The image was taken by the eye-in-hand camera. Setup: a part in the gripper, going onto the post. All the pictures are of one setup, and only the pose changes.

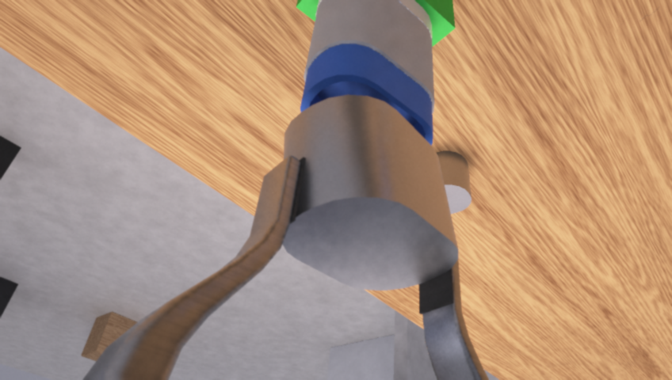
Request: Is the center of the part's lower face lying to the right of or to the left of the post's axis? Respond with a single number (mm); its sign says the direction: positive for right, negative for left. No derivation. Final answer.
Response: -0.4
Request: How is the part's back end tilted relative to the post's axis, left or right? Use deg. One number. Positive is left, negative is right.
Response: -8
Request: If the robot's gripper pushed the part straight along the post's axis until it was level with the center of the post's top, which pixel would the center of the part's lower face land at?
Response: (366, 120)

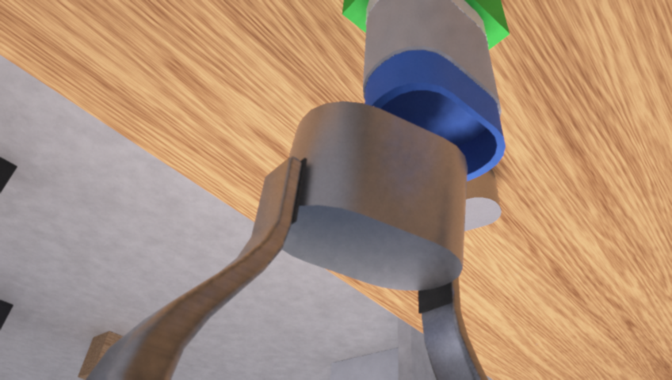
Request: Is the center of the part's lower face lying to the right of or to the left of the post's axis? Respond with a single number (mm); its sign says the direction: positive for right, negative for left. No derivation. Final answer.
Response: -14.6
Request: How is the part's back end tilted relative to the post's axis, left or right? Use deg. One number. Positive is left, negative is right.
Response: 7
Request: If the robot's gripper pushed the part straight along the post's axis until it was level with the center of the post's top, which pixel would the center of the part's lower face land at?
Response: (381, 141)

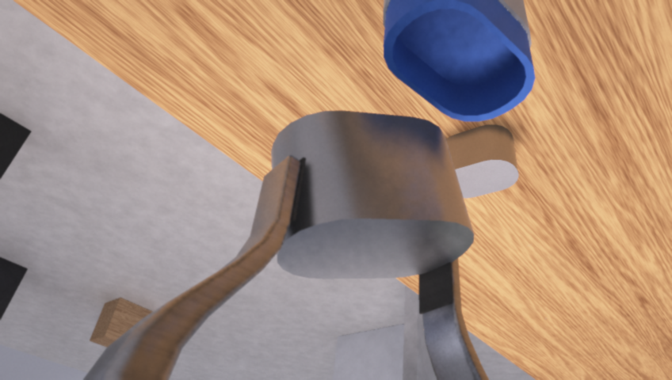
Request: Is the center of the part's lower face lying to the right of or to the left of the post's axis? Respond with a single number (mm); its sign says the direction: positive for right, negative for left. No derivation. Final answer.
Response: -24.9
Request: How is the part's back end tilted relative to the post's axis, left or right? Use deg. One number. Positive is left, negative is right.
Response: -12
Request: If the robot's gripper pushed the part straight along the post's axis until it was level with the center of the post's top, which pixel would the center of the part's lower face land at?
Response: (363, 114)

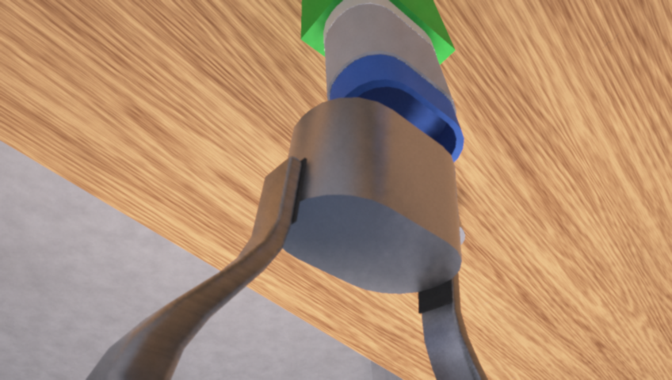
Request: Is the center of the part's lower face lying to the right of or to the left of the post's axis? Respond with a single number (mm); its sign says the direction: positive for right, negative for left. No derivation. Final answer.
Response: -7.8
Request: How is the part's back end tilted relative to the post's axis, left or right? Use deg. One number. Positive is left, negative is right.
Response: 9
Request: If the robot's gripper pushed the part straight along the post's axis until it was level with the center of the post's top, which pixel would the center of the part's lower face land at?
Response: (371, 135)

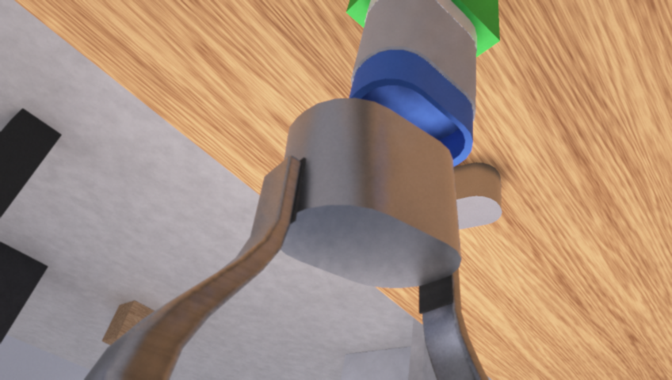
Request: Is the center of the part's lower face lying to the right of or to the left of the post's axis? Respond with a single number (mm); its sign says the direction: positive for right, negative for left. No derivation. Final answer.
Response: -9.6
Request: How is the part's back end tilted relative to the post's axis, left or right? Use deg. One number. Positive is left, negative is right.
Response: -7
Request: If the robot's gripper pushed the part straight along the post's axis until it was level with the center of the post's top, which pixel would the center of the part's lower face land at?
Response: (380, 107)

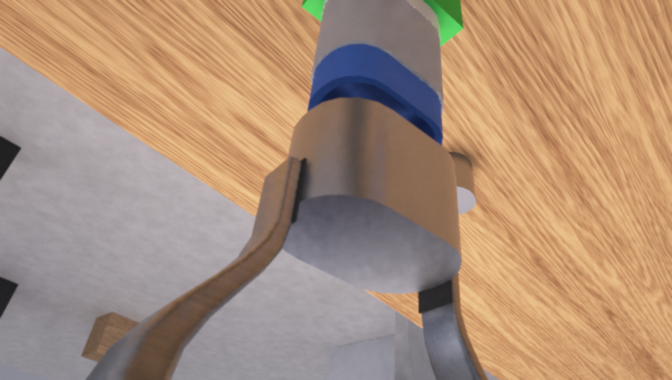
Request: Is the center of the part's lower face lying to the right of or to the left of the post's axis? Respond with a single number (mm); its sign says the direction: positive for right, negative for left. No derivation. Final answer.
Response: 0.0
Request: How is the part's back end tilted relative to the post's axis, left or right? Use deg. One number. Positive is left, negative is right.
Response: 0
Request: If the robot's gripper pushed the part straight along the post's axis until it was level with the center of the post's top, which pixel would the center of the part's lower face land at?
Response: (376, 128)

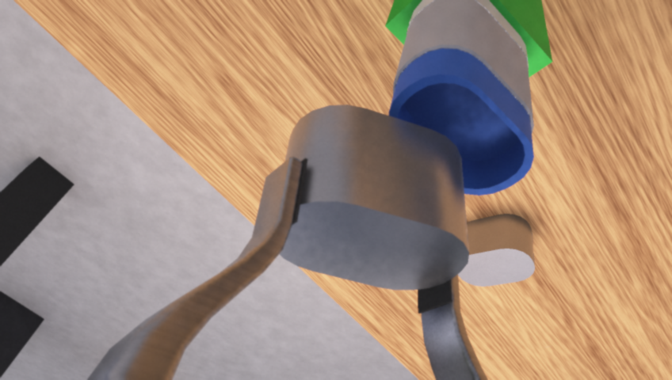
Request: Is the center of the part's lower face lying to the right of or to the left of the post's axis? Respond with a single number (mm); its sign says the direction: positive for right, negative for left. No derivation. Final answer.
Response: -21.5
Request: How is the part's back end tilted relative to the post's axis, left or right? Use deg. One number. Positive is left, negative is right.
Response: -8
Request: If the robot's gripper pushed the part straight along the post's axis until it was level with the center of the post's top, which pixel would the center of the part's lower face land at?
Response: (377, 146)

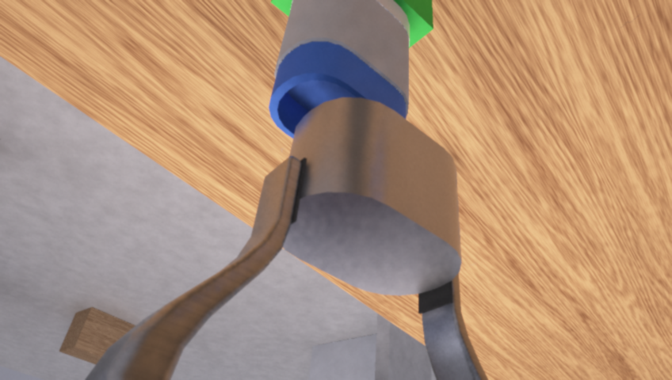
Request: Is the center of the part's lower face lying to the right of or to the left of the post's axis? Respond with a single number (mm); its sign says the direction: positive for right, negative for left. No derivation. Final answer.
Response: 11.0
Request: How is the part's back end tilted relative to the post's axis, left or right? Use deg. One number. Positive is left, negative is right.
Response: 1
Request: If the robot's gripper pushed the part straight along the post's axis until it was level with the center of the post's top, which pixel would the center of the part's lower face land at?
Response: (377, 134)
